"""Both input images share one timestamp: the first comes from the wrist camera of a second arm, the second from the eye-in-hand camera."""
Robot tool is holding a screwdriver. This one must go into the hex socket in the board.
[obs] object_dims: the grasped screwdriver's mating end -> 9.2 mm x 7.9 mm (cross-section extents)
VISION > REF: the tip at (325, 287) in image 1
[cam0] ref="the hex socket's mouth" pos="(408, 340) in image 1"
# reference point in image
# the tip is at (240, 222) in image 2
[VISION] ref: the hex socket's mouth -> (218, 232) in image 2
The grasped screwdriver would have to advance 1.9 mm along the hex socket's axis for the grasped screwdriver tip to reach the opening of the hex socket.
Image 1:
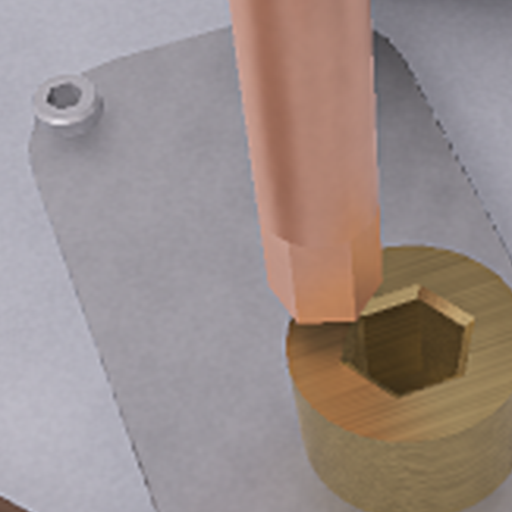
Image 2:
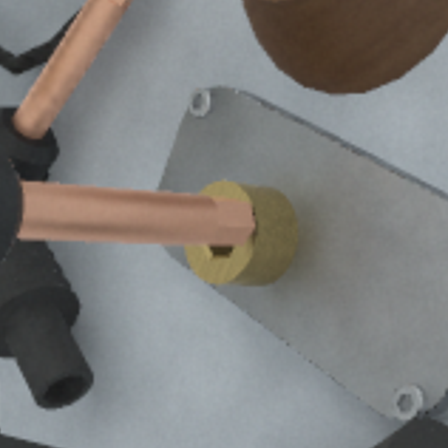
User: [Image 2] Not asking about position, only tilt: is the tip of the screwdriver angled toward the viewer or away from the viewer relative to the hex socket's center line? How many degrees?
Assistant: 0°

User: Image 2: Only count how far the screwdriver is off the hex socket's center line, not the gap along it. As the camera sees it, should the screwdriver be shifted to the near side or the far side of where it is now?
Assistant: the far side

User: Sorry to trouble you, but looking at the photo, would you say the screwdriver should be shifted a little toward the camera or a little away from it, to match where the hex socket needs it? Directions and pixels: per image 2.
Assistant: away

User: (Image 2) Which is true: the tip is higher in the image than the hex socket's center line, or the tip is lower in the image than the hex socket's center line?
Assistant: Higher

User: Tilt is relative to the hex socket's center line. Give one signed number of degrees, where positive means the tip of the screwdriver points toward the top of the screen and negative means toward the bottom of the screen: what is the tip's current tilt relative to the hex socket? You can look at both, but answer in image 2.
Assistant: 2

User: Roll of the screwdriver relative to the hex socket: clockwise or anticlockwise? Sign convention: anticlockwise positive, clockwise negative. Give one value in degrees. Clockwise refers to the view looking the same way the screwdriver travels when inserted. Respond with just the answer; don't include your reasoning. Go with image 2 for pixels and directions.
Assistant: -18

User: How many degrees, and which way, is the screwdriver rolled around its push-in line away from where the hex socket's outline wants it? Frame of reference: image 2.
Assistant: 18° clockwise.
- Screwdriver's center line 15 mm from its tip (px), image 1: (313, 153)
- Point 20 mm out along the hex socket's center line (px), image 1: (394, 165)
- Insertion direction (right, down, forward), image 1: [0.01, 0.47, 0.88]
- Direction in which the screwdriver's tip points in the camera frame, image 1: [-0.03, 0.48, 0.87]
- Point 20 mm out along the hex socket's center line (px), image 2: (140, 224)
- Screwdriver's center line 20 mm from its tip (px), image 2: (159, 217)
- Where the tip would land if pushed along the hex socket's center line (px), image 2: (247, 222)
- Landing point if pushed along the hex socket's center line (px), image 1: (328, 302)

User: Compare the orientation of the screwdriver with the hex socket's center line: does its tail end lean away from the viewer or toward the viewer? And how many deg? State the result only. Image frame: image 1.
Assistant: 1° away

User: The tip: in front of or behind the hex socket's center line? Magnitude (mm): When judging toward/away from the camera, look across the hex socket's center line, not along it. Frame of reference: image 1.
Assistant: 4.6 mm behind

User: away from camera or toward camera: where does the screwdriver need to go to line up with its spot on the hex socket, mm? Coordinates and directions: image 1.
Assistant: toward camera, 4.6 mm
